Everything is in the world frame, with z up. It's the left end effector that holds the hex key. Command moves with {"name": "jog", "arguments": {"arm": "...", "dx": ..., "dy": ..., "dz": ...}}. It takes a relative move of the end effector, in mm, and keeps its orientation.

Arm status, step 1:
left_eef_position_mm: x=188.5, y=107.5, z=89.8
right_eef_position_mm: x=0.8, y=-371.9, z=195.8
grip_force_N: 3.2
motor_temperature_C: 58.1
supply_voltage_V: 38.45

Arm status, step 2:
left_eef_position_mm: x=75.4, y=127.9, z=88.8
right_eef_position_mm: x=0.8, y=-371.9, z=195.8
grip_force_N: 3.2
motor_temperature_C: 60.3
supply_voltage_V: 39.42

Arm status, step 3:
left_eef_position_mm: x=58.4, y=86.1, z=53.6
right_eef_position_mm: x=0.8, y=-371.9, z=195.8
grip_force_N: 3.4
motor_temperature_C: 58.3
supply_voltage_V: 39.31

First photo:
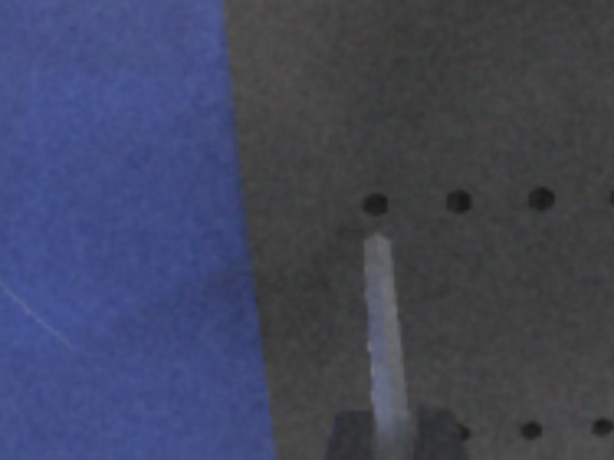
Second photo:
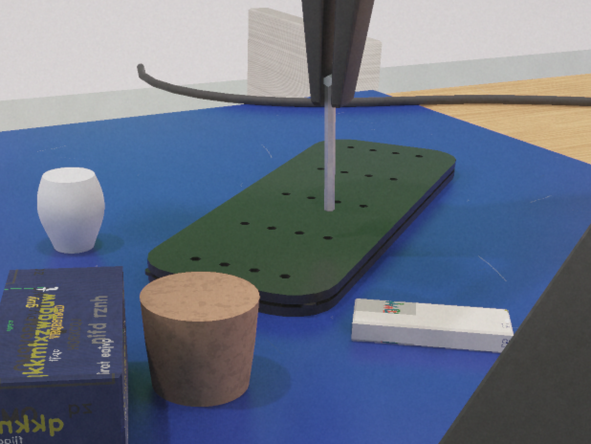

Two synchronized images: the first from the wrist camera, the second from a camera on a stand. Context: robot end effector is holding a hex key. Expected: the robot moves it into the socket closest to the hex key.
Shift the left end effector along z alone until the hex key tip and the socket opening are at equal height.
{"name": "jog", "arguments": {"arm": "left", "dx": 0.0, "dy": 0.0, "dz": -10.0}}

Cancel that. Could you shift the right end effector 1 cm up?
{"name": "jog", "arguments": {"arm": "right", "dx": 0.0, "dy": 0.0, "dz": 10.0}}
